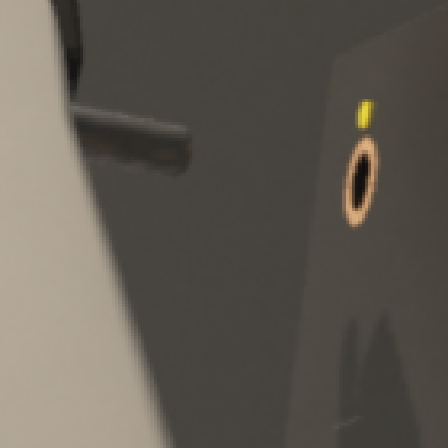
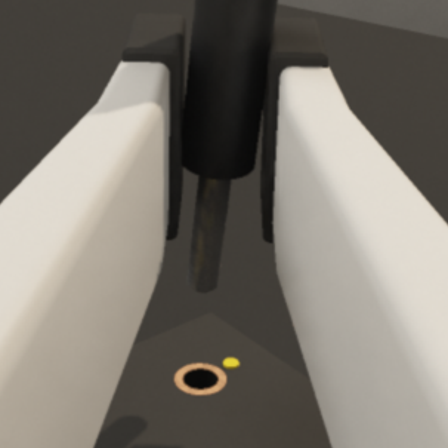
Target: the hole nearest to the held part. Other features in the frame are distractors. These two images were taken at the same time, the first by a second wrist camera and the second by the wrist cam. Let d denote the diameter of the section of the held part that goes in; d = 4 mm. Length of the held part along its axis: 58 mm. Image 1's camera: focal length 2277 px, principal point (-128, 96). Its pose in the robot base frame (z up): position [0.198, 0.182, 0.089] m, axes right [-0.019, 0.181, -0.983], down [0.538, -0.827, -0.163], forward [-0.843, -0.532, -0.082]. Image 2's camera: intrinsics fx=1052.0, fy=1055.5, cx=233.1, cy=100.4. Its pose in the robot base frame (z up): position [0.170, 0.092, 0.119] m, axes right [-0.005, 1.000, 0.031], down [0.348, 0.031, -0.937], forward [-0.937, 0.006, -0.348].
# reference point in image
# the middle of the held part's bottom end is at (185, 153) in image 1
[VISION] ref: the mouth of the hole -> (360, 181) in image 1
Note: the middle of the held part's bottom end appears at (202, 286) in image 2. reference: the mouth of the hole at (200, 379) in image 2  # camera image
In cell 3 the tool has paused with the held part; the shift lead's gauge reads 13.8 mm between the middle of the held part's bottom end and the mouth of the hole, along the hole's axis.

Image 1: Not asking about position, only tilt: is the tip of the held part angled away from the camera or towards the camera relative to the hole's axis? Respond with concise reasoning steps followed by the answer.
Tip at (185, 153)
10 mm back along its center line: (61, 129)
If it were straight, that would be at (57, 132)
The difference has a component of 2.5 px towards the camera
At about 2.18 px/mm, that's 2.5 / 2.18 = 1.1 mm
Its back end leans asin(1.1 / 10) = 6° that way, so its tip points away from the camera
Answer: away
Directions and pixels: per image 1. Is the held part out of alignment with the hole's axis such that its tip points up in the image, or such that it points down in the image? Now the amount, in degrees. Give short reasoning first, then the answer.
Tip at (185, 153)
10 mm back along its center line: (61, 129)
If it were straight, that would be at (57, 132)
The difference has a component of 3.3 px up in the image
At about 13.2 px/mm, that's 3.3 / 13.2 = 0.2 mm
Its back end leans asin(0.2 / 10) = 1° that way, so its tip points down in the image
Answer: down, 1°
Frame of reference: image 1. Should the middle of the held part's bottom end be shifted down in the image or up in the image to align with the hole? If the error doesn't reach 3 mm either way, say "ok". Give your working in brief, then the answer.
Tip at (185, 153), hole at (360, 181)
Gap along the axis ≈ 13.8 mm
Pushed straight in, it lands at (360, 182)
Its miss has a component of 1.2 px down in the image
Scale that way ≈ 13.01 px/mm
Offset = 1.2 / 13.01 = 0.1 mm
Answer: ok
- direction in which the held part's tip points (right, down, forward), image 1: [0.96, 0.18, 0.19]
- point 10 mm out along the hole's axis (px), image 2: (202, 312)
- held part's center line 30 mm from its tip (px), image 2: (228, 68)
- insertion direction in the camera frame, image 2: [-0.03, 0.94, 0.35]
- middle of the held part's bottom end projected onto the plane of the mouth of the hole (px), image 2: (200, 379)
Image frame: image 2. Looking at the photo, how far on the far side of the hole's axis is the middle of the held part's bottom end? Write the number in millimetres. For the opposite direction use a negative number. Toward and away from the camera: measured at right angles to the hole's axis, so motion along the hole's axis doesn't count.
-0.1
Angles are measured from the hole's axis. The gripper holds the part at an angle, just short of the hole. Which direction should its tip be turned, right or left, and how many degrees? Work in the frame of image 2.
Right, 5 degrees
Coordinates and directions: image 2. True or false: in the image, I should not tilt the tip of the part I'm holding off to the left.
True
